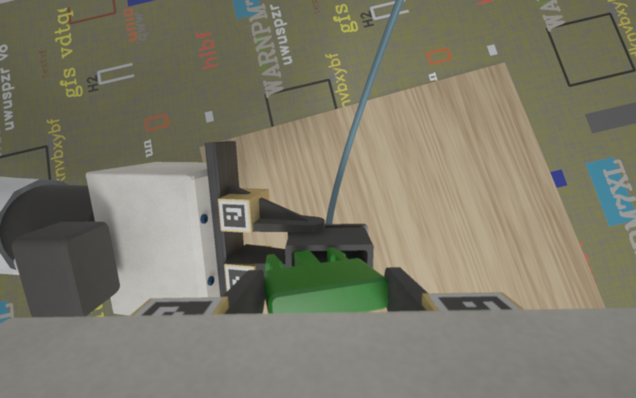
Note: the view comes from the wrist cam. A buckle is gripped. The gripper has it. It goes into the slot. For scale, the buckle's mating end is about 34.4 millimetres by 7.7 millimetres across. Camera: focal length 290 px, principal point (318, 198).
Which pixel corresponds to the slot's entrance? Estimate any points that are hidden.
(329, 259)

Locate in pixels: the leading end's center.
(301, 259)

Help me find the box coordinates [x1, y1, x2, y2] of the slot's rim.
[291, 250, 367, 268]

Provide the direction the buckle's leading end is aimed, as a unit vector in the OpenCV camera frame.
[-0.26, -0.09, 0.96]

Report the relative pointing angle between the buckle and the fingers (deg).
16°

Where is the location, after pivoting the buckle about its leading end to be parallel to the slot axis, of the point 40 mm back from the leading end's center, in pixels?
(294, 313)

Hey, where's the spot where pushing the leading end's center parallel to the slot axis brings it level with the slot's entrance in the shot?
(302, 254)

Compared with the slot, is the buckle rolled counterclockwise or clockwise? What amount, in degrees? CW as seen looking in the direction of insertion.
Counterclockwise, 1°

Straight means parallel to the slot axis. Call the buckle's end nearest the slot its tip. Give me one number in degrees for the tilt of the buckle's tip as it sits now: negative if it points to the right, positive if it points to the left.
+15°

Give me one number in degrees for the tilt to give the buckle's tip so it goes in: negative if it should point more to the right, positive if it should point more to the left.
-15°

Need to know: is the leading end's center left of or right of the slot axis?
Left

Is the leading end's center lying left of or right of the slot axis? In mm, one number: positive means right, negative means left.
-12.7

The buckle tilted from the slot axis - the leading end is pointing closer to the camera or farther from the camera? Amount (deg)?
Farther, 9°

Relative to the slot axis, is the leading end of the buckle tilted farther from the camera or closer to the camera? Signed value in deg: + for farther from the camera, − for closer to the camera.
9

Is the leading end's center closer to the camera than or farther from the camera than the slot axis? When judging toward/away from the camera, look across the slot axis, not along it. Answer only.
Closer

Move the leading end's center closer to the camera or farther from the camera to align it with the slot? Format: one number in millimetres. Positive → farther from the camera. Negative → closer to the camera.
2.1

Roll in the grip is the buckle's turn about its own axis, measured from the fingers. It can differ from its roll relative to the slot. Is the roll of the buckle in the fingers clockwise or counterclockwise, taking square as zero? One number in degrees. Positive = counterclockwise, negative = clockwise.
1
